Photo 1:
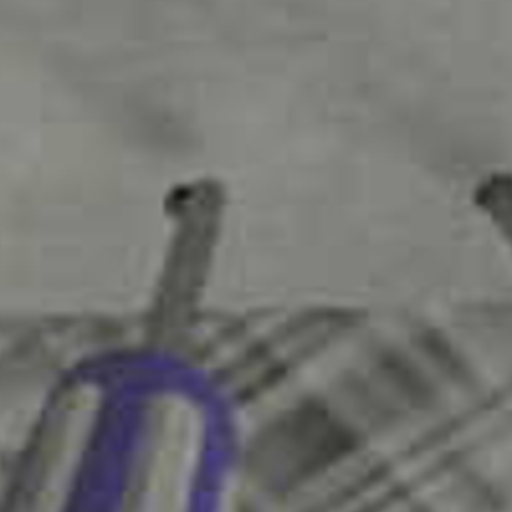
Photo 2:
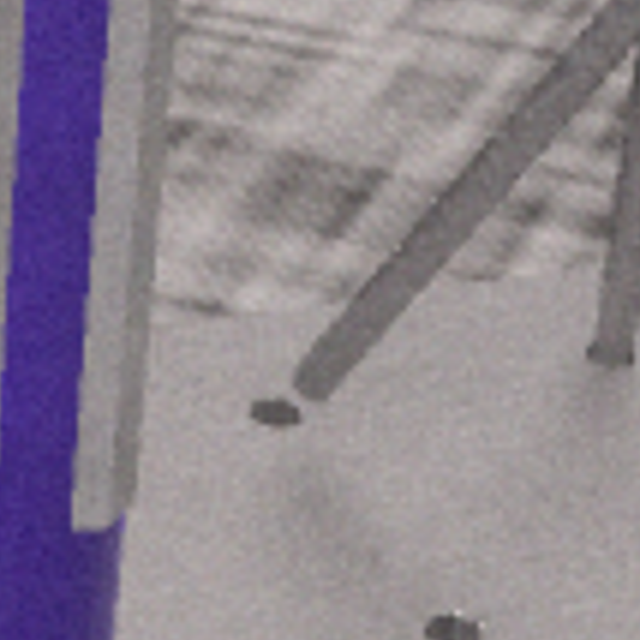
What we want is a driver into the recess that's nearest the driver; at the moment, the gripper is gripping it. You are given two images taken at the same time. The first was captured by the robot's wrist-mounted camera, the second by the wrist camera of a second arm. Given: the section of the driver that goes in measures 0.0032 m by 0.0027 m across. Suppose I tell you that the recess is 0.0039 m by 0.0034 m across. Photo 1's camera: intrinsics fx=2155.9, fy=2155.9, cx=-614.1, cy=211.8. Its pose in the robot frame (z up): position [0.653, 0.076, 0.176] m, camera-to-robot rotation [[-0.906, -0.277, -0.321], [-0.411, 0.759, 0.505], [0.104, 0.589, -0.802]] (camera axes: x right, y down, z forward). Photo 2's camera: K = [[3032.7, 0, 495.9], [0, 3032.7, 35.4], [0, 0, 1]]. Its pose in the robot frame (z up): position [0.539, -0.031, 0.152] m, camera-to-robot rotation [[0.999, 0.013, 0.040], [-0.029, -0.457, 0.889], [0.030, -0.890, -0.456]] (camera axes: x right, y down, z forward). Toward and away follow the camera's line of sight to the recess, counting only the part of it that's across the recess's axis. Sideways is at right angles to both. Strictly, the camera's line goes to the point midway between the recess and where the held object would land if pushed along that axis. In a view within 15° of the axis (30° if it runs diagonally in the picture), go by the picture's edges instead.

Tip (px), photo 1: (207, 194)
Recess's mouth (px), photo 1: (185, 201)
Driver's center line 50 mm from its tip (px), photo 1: (139, 426)
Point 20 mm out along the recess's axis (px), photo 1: (262, 353)
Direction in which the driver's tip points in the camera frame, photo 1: [0.41, -0.30, 0.86]
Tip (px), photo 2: (305, 388)
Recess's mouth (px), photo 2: (277, 412)
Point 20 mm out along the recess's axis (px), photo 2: (305, 148)
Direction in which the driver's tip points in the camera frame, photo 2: [-0.59, 0.71, 0.39]
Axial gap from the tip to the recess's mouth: 0.4 cm
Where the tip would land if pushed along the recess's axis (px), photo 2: (300, 440)
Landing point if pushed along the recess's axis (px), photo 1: (193, 166)
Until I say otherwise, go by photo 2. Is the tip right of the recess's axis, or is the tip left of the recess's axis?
Right
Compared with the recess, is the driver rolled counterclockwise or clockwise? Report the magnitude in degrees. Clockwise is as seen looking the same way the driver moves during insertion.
Unclear from this view: somewhere between 15° clockwise and 19° counterclockwise. A closer look or another angle would help.
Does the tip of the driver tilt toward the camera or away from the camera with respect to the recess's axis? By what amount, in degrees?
Away, 4°
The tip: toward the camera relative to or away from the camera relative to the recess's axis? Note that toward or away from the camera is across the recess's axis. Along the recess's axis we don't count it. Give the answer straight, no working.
Toward
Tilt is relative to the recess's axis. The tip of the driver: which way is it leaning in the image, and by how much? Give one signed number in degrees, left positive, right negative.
29°
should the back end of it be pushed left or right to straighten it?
left
